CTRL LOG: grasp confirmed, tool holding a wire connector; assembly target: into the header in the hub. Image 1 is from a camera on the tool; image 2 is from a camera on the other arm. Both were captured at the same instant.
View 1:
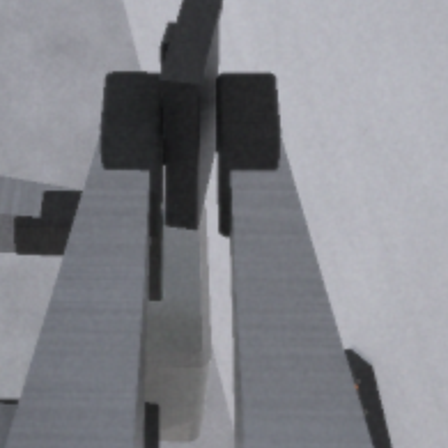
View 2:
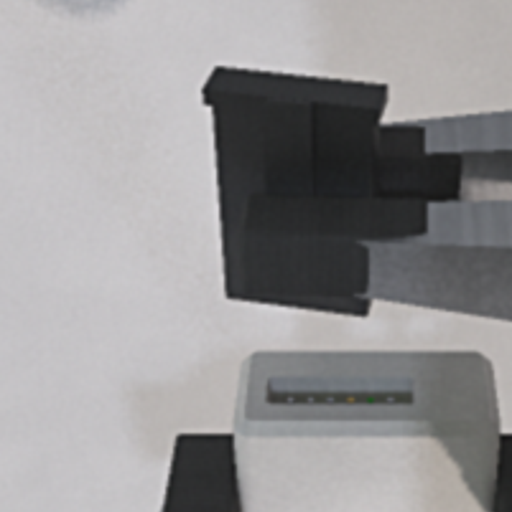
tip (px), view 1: [191, 185]
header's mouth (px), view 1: [145, 251]
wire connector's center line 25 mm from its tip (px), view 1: [192, 58]
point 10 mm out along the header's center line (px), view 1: [148, 205]
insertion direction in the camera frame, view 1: [-0.06, 0.80, 0.60]
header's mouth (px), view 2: [340, 390]
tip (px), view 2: [300, 297]
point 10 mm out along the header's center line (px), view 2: [339, 325]
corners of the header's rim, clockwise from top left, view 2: [267, 376], [414, 376], [415, 404], [264, 404]
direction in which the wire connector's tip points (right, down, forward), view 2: [-0.02, 0.75, 0.66]
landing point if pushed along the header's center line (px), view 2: [302, 359]
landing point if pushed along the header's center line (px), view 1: [187, 228]
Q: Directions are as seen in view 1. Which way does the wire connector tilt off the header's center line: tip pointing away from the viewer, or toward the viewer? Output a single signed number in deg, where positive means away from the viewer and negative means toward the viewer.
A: 1
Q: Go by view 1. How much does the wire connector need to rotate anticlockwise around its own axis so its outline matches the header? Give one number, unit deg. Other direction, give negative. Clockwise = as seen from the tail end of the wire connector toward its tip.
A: 11
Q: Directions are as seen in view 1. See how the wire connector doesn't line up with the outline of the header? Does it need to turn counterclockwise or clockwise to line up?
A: counterclockwise
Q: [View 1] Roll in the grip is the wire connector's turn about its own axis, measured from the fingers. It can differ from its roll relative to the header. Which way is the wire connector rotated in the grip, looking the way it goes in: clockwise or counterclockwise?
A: clockwise
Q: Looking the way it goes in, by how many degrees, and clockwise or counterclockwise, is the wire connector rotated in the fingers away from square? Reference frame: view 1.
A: It's rotated 10° clockwise away from square.
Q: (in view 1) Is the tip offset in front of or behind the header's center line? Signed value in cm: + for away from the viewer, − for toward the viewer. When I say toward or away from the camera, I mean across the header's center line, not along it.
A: 0.5
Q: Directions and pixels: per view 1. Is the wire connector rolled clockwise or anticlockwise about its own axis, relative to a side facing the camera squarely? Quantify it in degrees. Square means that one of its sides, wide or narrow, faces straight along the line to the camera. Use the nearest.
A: clockwise, 10°
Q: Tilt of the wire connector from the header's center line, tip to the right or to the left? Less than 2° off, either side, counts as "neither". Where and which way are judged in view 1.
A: right
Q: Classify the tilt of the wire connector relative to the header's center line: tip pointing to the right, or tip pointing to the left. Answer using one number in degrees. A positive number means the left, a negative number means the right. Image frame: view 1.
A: -4
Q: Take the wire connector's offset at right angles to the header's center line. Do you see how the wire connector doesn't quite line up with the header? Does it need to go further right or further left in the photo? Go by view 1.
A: It needs to go further left.
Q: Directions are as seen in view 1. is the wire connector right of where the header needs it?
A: yes
